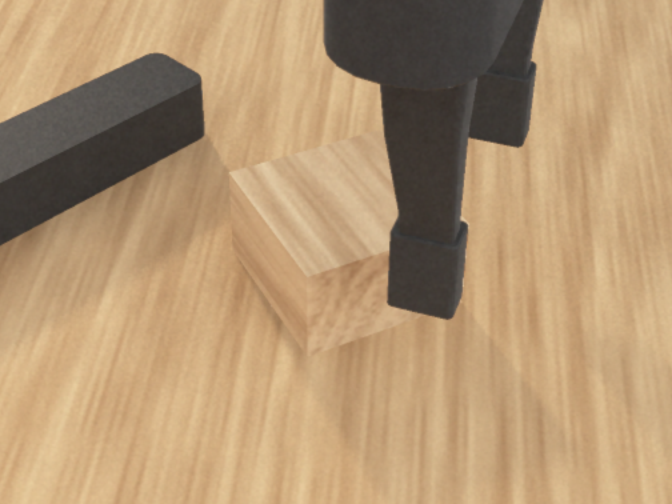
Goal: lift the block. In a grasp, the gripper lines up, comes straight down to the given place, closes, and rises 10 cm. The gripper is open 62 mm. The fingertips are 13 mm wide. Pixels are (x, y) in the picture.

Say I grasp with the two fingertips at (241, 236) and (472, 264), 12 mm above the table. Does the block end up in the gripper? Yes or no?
No
